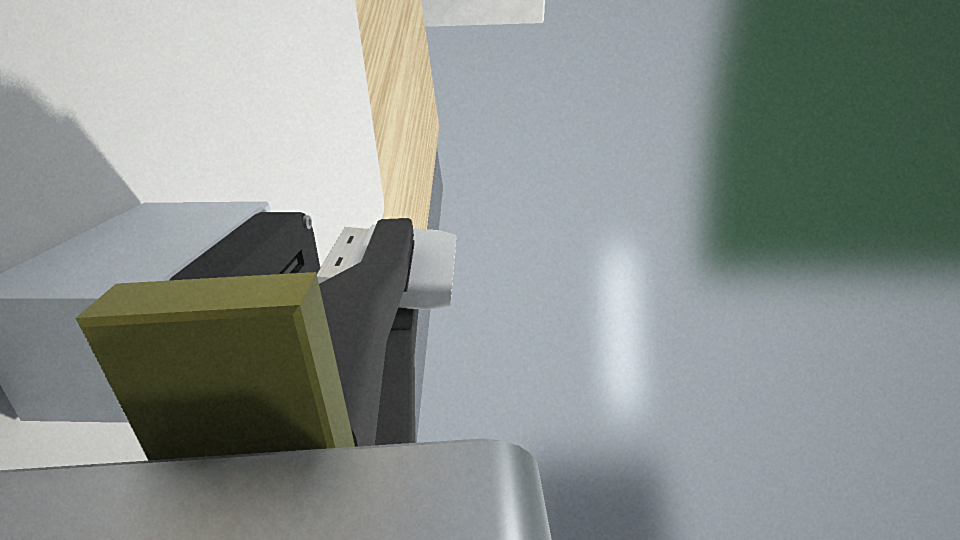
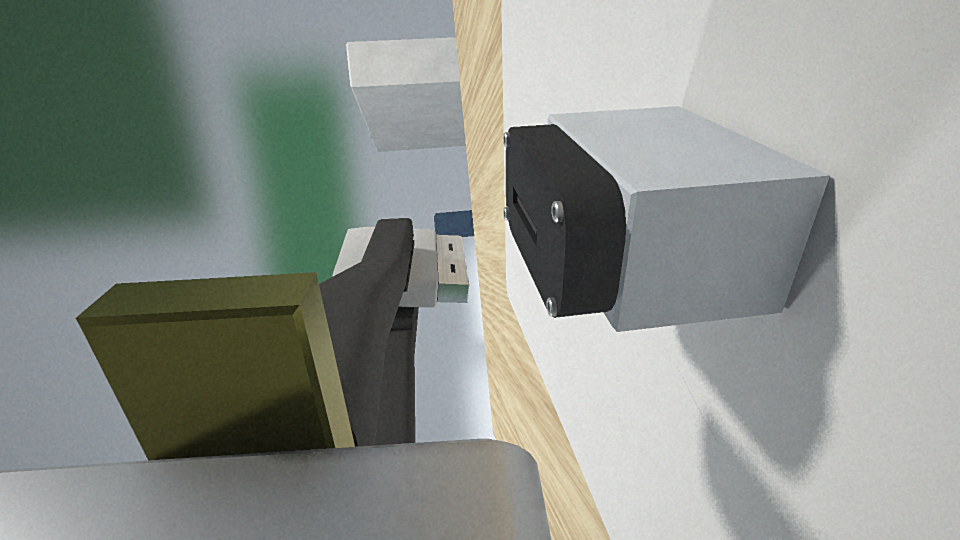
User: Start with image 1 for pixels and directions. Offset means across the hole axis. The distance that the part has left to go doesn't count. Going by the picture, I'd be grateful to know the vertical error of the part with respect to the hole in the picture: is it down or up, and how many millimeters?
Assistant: Up, 6 mm
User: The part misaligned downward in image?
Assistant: No
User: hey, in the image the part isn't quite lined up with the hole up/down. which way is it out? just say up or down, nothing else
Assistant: up
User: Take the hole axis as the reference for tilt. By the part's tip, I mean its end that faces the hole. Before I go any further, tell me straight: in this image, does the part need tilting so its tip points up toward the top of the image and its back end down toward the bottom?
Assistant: No
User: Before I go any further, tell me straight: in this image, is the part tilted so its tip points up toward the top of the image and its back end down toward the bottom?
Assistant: Yes
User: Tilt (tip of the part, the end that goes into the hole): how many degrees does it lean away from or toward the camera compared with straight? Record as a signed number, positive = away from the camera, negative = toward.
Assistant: -6°
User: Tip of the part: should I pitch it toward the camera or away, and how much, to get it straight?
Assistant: Away, 6°
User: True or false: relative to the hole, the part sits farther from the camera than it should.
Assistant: False
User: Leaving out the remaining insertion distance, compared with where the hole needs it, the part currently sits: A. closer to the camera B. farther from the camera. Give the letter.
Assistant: A
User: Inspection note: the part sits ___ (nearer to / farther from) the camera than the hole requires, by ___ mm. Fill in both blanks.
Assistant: Nearer to, 13 mm
